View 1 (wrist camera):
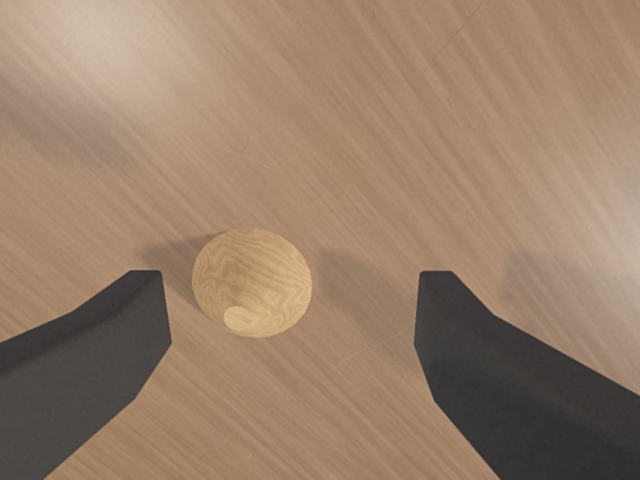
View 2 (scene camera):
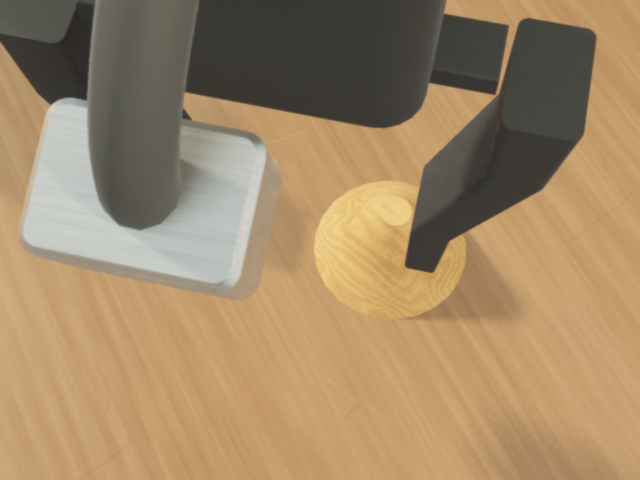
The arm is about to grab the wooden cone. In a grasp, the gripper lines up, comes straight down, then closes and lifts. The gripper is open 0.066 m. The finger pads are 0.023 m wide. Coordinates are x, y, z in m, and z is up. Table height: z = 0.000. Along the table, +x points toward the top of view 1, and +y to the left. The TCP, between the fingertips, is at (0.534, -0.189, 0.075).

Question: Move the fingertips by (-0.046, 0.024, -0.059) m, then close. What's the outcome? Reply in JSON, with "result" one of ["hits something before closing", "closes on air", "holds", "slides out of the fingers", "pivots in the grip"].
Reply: {"result": "slides out of the fingers"}

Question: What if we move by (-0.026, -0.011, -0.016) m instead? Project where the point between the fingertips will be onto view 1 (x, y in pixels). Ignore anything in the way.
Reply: (332, 356)

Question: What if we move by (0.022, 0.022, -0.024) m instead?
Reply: (225, 206)
